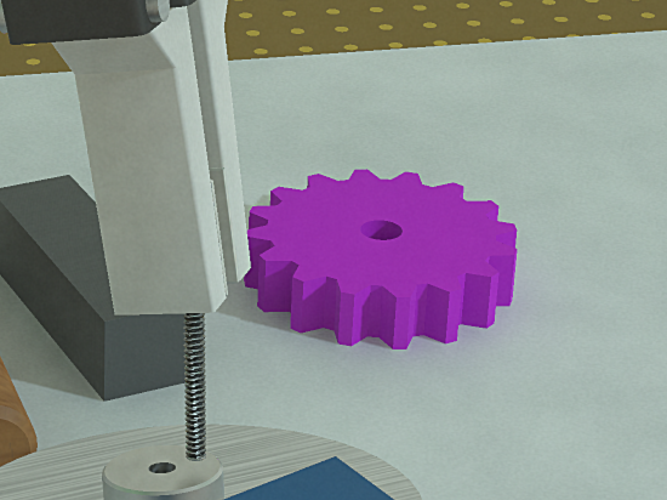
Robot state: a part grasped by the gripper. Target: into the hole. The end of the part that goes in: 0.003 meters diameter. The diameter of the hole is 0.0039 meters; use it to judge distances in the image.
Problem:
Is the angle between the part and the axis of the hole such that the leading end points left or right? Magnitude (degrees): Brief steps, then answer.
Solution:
Leading end at [195, 457]
20 mm back along its center line: [194, 321]
If it were straight, that would be at [187, 322]
The difference has a component of 6.6 px right
At about 7.35 px/mm, that's 6.6 / 7.35 = 0.9 mm
Its back end leans asin(0.9 / 20) = 3° that way, so its leading end points left
Final answer: 3° left

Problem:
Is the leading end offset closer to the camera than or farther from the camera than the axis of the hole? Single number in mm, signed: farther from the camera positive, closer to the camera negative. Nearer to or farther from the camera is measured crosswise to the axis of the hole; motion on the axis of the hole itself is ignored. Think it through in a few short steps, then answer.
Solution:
Leading end at [195, 457], hole at [162, 467]
Gap along the axis ≈ 2.1 mm
Pushed straight in, it lands at [196, 471]
Its miss has a component of 5.9 px closer to the camera
Scale that way ≈ 2.86 px/mm
Offset = 5.9 / 2.86 = 2.1 mm
Final answer: -2.1
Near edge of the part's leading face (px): [196, 461]
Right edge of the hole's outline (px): [176, 467]
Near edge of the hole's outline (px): [162, 473]
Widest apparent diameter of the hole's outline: 28 px
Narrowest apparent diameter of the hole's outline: 11 px
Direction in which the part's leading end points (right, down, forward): [0.03, 0.95, 0.31]
